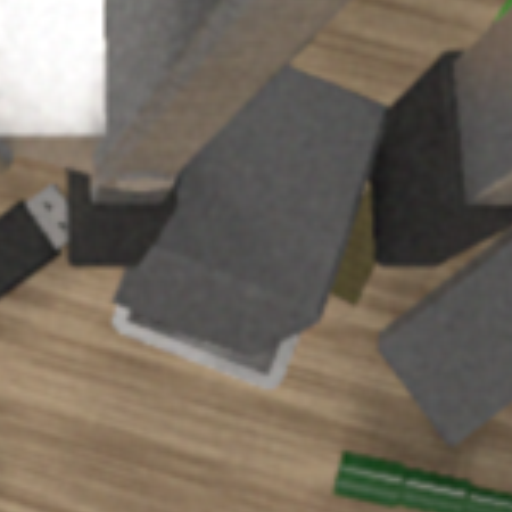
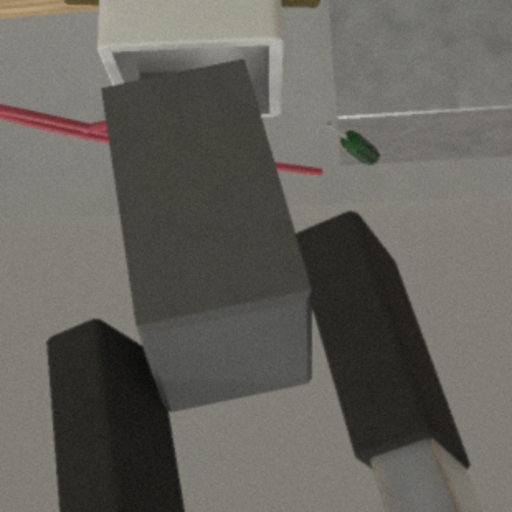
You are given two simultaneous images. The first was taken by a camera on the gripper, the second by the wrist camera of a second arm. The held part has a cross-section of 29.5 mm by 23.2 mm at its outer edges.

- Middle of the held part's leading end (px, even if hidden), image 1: (213, 244)
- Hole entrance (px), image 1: (230, 257)
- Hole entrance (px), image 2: (197, 85)
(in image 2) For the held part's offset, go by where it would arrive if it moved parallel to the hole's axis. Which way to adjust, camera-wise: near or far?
Far.
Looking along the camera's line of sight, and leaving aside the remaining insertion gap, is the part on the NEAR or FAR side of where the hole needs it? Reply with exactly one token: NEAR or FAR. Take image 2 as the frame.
NEAR
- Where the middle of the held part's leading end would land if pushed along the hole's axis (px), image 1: (219, 242)
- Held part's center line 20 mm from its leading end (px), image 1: (237, 216)
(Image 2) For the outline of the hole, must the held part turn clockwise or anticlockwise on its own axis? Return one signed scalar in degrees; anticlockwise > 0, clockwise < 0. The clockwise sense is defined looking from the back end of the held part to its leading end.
0.5
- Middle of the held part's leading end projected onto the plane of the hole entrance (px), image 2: (182, 82)
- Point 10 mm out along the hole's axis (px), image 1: (223, 260)
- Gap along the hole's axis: 8.1 mm
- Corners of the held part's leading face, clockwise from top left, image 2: (107, 86), (237, 60), (247, 160), (134, 183)
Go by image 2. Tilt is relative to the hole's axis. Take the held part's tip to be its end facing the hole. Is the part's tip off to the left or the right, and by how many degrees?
The left, 9.6°
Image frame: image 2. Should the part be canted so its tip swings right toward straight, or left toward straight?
Right
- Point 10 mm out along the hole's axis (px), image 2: (197, 139)
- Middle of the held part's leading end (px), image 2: (182, 125)
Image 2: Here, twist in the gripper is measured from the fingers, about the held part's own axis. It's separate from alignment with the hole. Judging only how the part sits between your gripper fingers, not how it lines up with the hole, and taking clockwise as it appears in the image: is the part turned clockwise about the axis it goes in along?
Yes
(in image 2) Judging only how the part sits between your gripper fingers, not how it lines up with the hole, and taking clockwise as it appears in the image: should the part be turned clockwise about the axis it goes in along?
No
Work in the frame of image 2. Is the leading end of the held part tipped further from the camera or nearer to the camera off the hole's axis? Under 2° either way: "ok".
Further
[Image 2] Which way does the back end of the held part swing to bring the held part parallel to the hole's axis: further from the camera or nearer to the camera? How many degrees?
Further, 19.5°
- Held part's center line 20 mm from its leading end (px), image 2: (203, 222)
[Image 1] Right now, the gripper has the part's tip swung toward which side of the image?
Left
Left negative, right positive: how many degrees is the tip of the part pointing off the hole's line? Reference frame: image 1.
-16.7°
